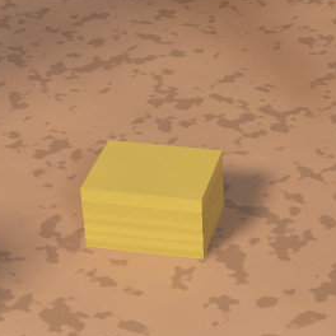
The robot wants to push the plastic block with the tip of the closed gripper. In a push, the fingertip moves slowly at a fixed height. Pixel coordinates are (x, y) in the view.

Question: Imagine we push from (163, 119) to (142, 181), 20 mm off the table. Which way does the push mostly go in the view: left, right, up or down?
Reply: down

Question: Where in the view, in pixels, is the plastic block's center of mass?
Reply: (154, 198)

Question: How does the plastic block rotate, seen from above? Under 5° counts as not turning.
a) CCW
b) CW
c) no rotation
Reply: a
